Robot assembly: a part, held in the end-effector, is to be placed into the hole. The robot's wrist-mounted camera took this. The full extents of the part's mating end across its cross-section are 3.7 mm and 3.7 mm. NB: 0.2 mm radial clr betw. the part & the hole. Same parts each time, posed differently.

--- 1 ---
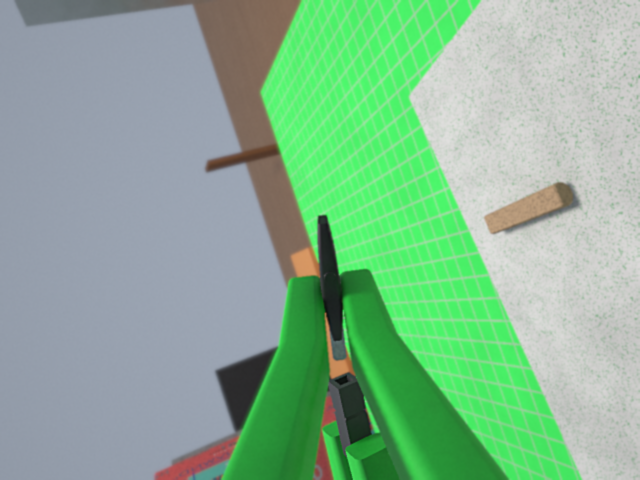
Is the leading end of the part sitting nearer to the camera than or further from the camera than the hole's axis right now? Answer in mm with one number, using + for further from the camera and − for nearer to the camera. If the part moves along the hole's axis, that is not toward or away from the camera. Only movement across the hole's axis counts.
-2.1
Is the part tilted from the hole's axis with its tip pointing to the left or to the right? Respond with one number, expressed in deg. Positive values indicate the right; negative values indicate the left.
-4
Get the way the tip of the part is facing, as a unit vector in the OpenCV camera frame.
[0.11, 0.89, 0.45]

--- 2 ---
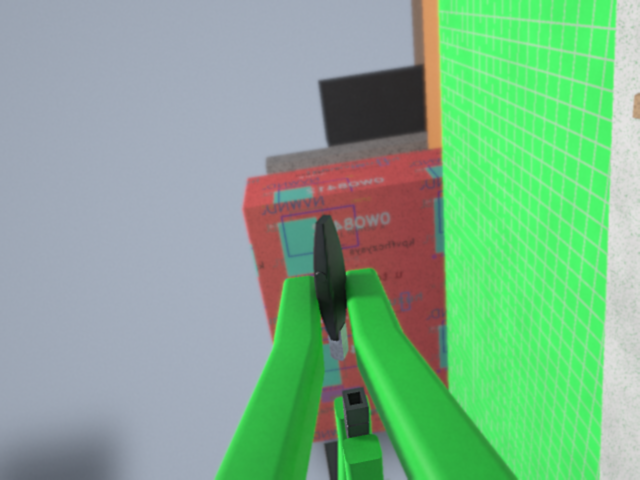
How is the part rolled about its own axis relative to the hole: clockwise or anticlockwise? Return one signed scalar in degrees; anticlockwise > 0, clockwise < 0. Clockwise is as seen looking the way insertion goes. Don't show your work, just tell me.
-30
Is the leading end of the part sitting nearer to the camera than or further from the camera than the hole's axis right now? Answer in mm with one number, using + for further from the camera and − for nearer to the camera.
-1.9
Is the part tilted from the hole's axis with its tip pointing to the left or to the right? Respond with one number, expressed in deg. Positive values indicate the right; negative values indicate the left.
2
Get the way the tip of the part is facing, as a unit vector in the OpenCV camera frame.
[0.11, 0.89, 0.45]

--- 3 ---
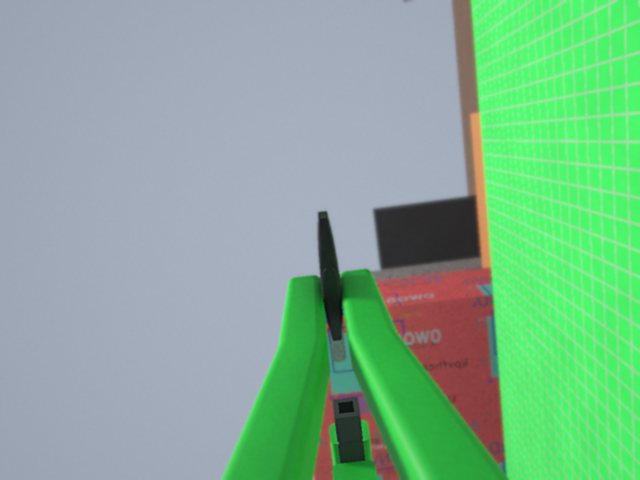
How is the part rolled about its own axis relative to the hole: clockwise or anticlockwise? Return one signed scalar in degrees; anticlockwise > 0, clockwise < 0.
0
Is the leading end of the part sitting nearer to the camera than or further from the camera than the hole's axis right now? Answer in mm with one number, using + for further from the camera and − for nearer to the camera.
5.2
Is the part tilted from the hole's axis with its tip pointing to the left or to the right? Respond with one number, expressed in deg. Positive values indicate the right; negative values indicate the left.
0
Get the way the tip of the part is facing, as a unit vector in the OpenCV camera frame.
[0.11, 0.92, 0.38]

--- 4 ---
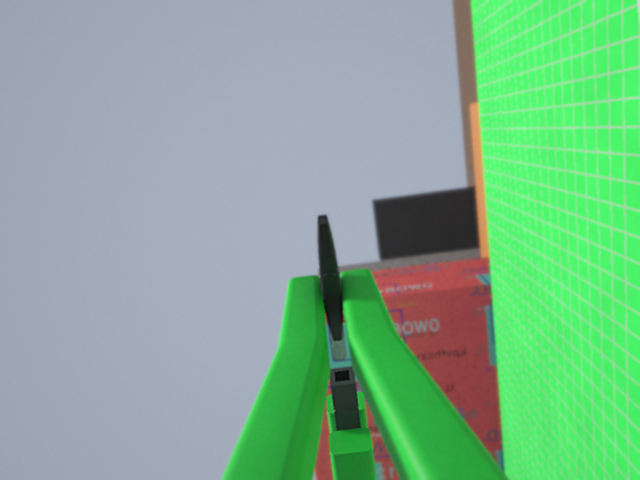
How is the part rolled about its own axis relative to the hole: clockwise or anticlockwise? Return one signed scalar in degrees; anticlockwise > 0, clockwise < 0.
0
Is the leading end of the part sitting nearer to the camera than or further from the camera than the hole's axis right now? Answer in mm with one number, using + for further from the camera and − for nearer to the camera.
0.0
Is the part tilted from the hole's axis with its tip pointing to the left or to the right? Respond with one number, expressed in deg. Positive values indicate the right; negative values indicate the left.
0
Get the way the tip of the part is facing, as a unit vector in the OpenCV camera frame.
[0.11, 0.89, 0.45]

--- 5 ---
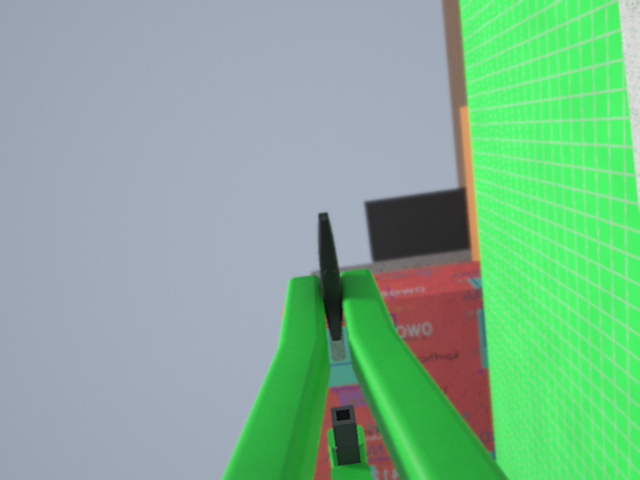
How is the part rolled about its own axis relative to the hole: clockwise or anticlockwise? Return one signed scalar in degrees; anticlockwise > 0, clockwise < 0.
-1
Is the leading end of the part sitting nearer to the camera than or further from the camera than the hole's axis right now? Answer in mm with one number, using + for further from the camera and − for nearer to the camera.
-2.0
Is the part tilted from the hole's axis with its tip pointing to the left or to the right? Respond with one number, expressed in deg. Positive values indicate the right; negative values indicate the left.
-1
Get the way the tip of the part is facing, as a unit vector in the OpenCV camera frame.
[0.10, 0.91, 0.41]

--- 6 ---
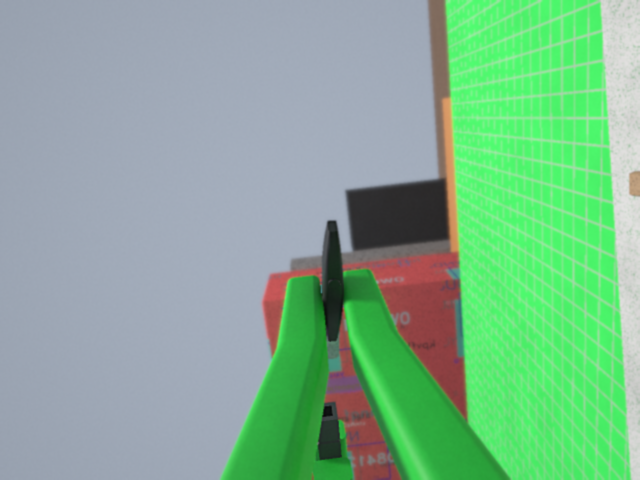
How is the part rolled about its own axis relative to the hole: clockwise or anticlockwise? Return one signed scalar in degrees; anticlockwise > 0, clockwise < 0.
-2
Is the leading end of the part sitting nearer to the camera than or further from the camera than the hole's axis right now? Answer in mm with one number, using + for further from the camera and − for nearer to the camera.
-1.9
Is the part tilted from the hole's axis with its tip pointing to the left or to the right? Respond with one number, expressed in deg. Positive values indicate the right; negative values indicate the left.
-4
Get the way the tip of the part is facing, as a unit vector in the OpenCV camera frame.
[0.01, 0.85, 0.53]

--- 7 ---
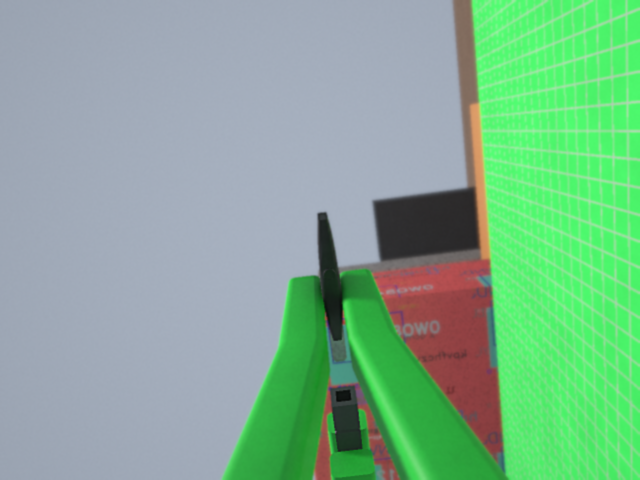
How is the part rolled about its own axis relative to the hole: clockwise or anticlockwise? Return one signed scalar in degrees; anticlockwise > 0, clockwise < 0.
0
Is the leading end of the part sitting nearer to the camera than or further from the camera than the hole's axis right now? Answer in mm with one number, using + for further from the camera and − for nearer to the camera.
4.9
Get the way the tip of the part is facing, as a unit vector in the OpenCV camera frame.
[0.12, 0.91, 0.40]

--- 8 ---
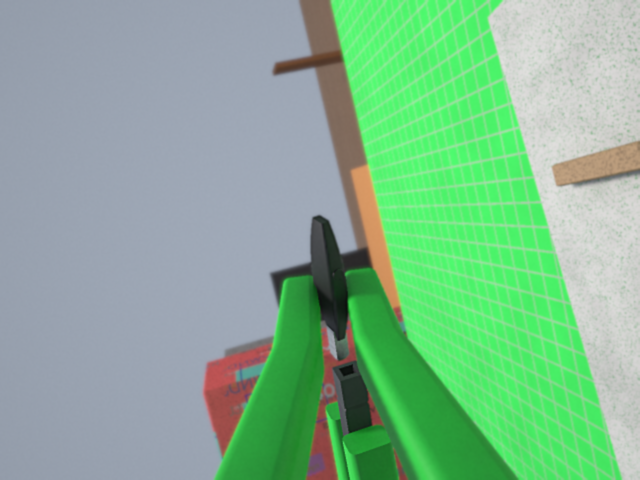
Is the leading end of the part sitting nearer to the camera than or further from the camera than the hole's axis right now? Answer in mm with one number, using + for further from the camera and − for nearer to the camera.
3.5
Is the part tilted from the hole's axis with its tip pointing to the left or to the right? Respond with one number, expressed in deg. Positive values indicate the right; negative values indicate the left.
-1
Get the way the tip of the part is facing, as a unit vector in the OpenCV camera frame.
[0.13, 0.89, 0.44]
